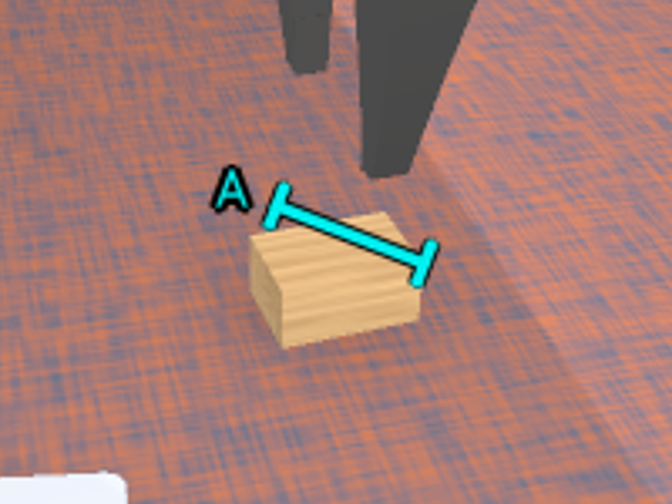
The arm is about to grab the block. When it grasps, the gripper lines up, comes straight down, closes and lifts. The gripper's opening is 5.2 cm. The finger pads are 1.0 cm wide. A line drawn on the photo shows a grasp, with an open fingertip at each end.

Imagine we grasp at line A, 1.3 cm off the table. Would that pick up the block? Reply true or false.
false
